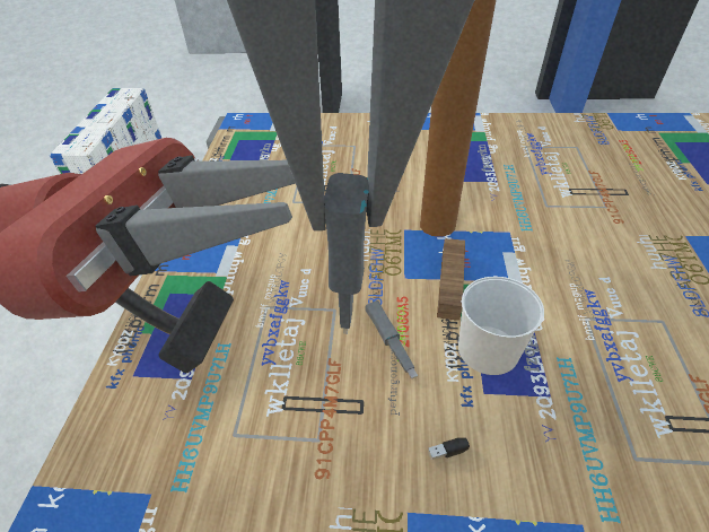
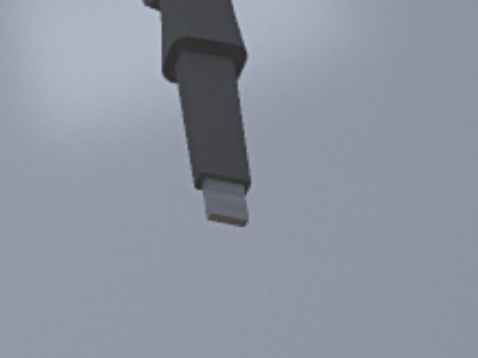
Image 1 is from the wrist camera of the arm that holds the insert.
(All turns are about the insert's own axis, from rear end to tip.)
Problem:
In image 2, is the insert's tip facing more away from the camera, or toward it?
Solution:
toward
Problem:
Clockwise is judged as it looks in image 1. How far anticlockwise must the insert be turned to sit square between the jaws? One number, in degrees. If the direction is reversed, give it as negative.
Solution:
+14
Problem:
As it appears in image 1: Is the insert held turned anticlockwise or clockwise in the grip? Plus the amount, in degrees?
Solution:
clockwise, 14 degrees
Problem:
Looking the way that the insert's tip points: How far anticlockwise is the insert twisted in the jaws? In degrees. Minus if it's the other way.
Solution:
-14
